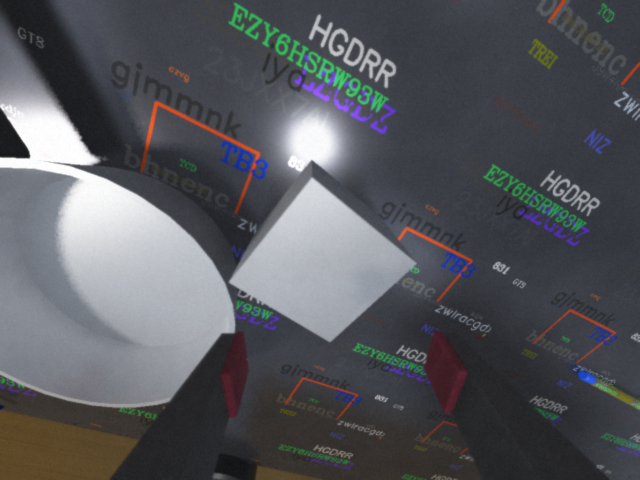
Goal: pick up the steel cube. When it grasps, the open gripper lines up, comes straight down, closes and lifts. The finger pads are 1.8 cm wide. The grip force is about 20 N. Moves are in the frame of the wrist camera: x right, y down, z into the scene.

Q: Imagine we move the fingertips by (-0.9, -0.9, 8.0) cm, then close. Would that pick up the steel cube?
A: No.
